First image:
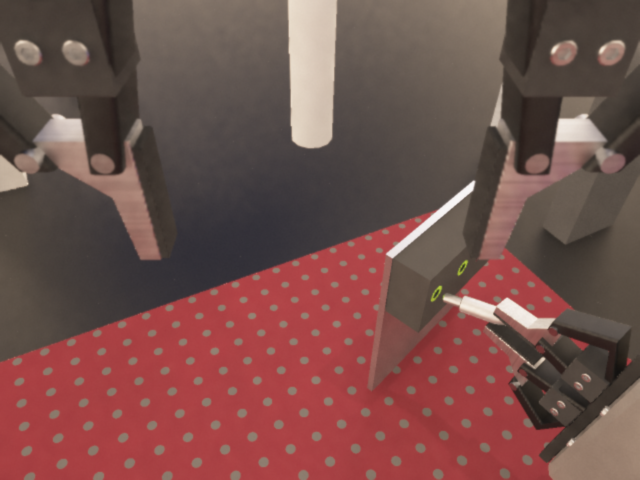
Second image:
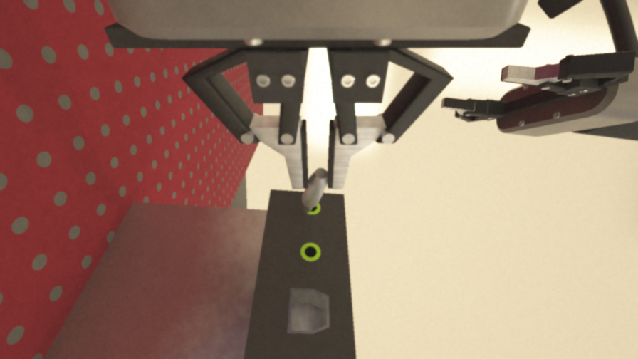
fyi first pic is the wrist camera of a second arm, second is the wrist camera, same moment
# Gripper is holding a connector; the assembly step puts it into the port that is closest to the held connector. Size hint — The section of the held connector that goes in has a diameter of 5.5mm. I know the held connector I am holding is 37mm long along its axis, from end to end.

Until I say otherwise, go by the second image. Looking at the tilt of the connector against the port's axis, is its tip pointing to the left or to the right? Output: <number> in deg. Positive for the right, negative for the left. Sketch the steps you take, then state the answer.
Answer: Tip at (306, 208)
30 mm back along its center line: (318, 181)
If it were straight, that would be at (310, 172)
The difference has a component of 8.8 px to the right
At about 2.13 px/mm, that's 8.8 / 2.13 = 4.1 mm
Its tail end leans asin(4.1 / 30) = 8° that way, so its tip points to the left
Answer: -8
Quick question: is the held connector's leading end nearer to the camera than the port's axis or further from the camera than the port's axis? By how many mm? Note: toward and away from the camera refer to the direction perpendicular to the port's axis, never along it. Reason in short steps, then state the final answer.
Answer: The second image: tip at (306, 208), port at (311, 207)
The first image: tip at (443, 296), port at (436, 293)
Let g be the gap along the axis, d the offset away from the second image's camera, and s the offset to the right in the second image
s ≈ -3.0 mm
In the second image it looks -1.3 mm out along the axis: 0.59 g + 0.81 d + 0.01 s = -1.3
In the first image it looks 4.4 mm out along the axis: 0.96 g - 0.19 d - 0.19 s = 4.4
Solving: g = 3.2 mm, d = -3.9 mm
Answer: Nearer, 3.9 mm
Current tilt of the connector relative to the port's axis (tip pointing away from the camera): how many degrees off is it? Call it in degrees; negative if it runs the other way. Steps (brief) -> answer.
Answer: Tip at (306, 208)
30 mm back along its center line: (318, 181)
If it were straight, that would be at (310, 172)
The difference has a component of 7.2 px nearer to the camera
At about 1.57 px/mm, that's 7.2 / 1.57 = 4.6 mm
Its tail end leans asin(4.6 / 30) = 9° that way, so its tip points further from the camera
Answer: +9
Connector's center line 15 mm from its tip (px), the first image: (469, 306)
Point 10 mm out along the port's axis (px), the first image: (451, 303)
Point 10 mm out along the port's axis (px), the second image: (313, 196)
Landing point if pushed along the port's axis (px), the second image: (305, 212)
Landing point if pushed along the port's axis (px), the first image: (439, 293)
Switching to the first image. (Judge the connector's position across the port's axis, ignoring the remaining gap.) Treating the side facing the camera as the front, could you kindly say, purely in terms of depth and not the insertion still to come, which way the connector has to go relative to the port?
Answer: Toward the front
